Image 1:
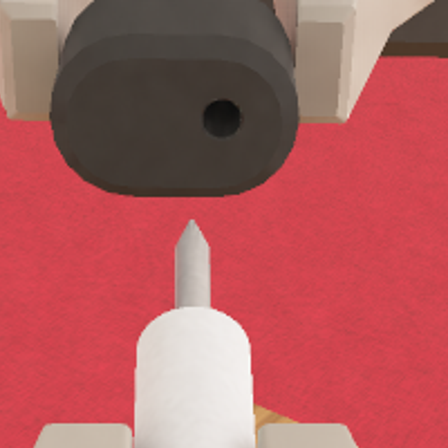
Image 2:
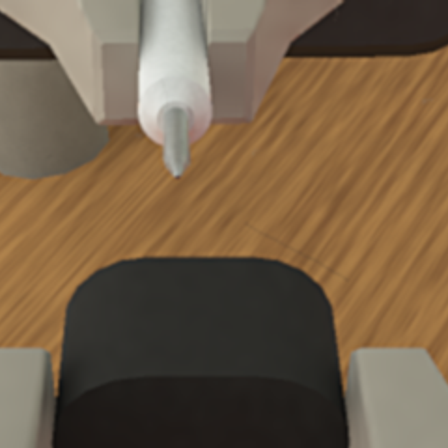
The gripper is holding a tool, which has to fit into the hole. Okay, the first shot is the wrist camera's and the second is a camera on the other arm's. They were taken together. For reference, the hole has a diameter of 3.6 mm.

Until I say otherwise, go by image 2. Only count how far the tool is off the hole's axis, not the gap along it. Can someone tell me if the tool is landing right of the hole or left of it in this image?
It's landing right of it.
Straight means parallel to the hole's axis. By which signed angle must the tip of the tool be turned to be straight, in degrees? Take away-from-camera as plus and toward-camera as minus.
+9°
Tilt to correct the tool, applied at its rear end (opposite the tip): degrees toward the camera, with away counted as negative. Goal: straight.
9°
